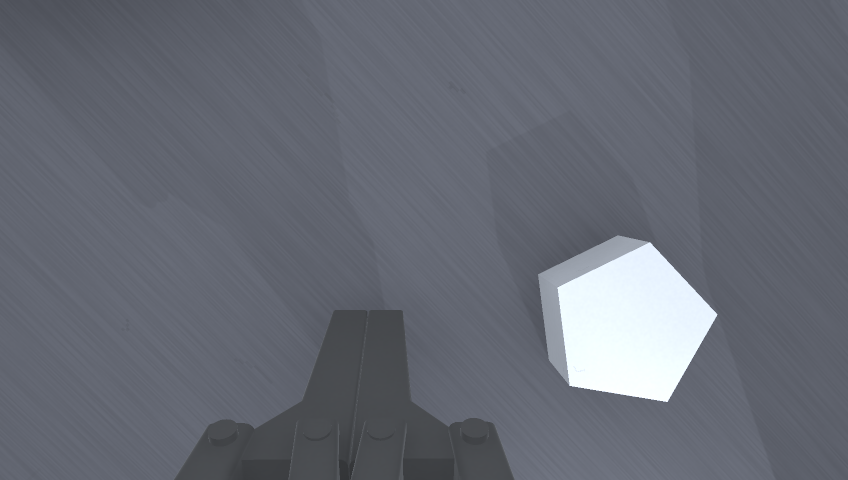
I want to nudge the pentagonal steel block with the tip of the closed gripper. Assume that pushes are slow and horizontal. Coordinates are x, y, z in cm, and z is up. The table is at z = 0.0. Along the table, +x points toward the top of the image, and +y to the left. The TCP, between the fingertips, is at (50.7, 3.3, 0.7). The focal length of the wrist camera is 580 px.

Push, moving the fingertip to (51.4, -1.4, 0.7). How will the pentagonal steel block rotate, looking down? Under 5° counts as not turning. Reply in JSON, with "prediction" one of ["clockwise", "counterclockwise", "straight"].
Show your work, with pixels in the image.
The push goes from (369, 349) to (570, 319).
In the image, it goes mostly right.
The center of mass is at (616, 317). Projected to the push's height, it's at (612, 314).
The push's line passes through the center of mass.
Pushing right, through the center of mass, slides it with almost no turn.
Answer: {"prediction": "straight"}

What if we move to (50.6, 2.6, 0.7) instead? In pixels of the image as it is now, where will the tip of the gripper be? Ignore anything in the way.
(400, 355)

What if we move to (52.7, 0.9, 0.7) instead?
(473, 264)

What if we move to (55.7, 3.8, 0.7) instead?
(343, 134)

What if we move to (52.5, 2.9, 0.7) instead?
(384, 272)

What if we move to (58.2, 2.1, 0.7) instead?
(421, 21)
